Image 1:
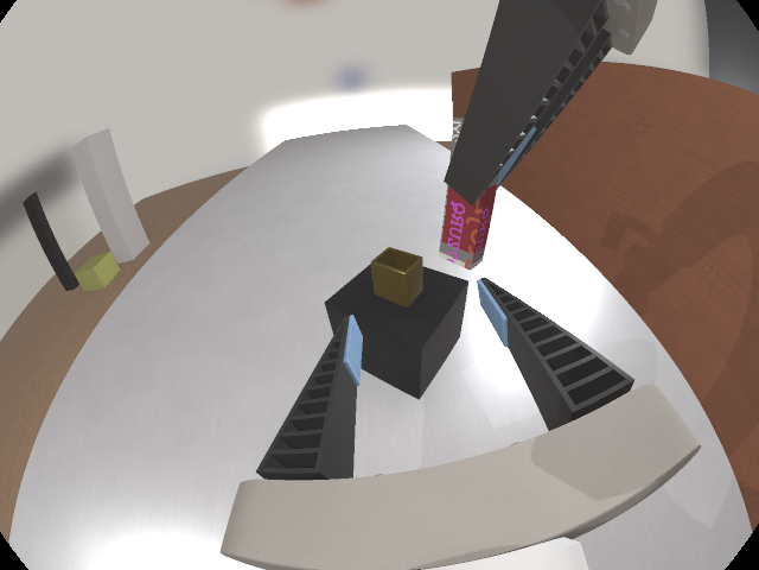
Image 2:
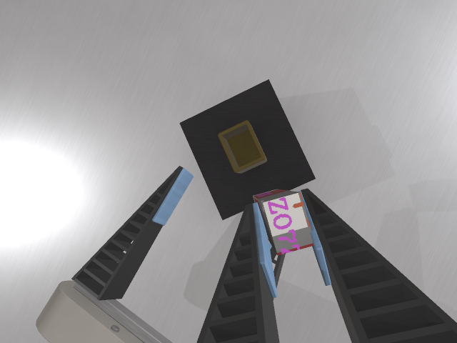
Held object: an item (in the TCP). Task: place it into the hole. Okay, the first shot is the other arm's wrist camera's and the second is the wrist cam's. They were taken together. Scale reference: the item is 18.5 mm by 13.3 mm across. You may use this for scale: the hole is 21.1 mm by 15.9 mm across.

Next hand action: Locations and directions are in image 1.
Swing the item's tail end 6° left and 5° to the near side, pivoting on its tip. Roll it 9° counterclockwise, as seen from its tail end. Shift the item 3.4 cm left and 1.7 cm to the far side. Then push it straight in.

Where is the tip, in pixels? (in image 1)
(460, 258)

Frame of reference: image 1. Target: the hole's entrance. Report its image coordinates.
(396, 259)

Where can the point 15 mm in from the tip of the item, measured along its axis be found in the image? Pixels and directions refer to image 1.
(465, 231)

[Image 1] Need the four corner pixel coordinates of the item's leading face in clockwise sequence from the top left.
(438, 256), (452, 248), (482, 261), (470, 270)

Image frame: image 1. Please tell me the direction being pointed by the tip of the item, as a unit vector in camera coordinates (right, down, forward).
[-0.02, 0.84, 0.54]

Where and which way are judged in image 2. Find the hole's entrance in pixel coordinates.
(241, 146)

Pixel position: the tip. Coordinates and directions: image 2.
(269, 209)

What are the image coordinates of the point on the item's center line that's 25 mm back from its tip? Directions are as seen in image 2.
(274, 213)

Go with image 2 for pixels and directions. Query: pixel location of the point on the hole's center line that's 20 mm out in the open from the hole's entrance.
(237, 142)

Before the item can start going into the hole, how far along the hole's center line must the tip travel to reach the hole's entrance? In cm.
1.2 cm

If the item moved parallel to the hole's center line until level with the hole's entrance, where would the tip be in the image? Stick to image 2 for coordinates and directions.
(270, 207)

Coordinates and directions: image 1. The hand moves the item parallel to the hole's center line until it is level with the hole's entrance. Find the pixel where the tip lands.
(458, 278)
